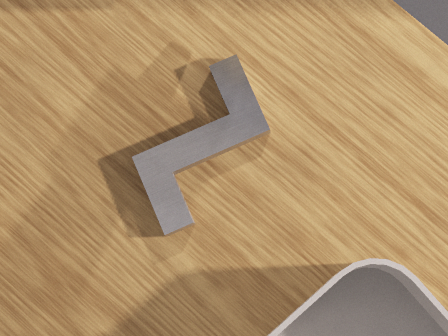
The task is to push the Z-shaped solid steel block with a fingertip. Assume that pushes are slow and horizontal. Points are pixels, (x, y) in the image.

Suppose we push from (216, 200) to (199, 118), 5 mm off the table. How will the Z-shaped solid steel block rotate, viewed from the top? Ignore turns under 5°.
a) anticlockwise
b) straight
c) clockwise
b
